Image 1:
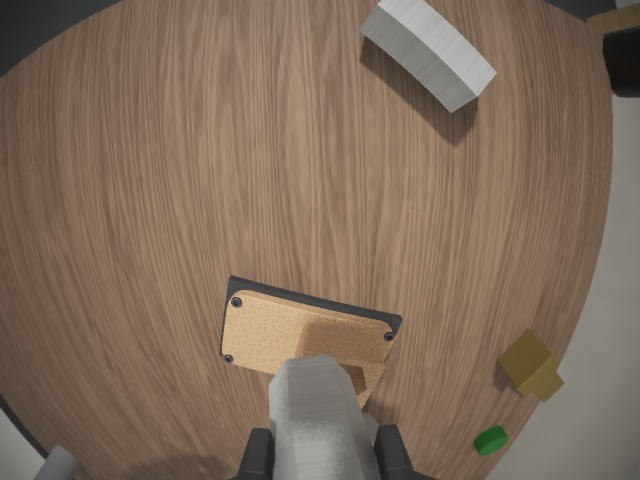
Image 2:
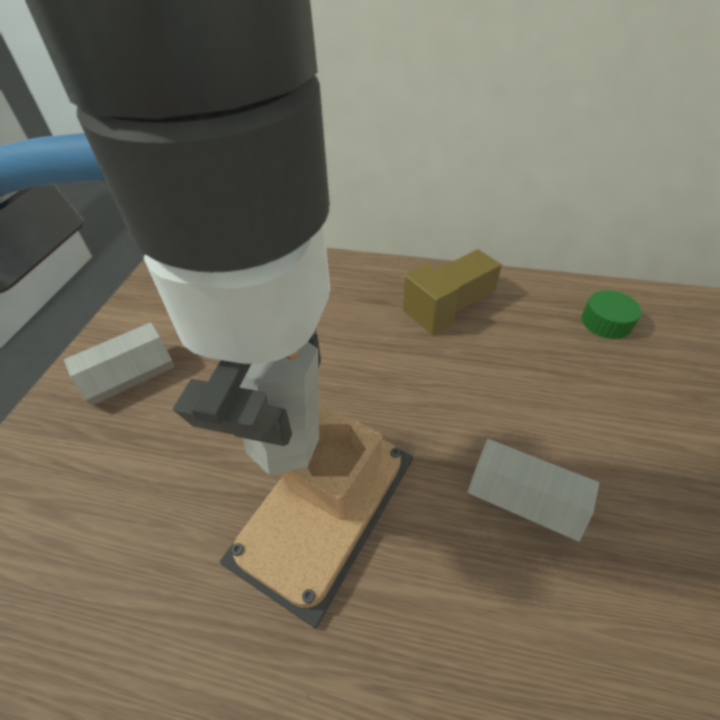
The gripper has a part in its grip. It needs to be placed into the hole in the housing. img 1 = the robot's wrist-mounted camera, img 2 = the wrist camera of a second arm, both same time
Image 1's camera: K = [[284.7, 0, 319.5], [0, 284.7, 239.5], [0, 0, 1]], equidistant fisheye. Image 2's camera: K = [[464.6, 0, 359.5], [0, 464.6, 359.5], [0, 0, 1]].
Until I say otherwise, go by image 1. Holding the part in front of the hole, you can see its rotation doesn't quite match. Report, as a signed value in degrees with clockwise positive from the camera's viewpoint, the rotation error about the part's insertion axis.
-17 degrees
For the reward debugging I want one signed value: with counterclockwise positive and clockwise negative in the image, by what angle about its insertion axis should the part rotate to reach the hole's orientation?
-17°
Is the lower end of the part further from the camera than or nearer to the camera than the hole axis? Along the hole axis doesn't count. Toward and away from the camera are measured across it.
Nearer
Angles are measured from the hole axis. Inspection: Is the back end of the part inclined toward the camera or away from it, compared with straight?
The back end is inclined 3° away from the camera.
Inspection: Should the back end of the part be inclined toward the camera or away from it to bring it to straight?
The back end should be inclined 3° toward the camera.
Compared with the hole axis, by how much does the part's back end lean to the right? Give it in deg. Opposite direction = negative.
8
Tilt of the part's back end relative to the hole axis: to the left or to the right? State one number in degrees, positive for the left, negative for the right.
-8
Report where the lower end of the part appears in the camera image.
(309, 381)
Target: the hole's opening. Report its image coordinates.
(335, 384)
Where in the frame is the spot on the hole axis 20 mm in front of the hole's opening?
(337, 412)
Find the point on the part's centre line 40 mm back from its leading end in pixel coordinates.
(323, 456)
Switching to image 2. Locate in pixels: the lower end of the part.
(283, 445)
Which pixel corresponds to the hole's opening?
(331, 449)
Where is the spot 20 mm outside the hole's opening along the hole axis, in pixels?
(328, 429)
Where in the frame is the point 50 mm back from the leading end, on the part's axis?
(276, 374)
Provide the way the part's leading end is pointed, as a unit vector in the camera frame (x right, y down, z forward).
[-0.05, 0.75, 0.66]
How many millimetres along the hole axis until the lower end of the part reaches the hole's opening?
17 mm
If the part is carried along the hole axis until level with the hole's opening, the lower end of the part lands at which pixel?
(287, 461)
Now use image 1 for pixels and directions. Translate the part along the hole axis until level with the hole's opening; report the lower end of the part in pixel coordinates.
(310, 357)
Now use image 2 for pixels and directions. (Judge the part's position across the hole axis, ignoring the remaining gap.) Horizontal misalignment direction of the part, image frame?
left
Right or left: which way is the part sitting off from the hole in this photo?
left
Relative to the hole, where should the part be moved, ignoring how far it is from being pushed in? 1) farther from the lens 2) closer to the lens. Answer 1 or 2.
1
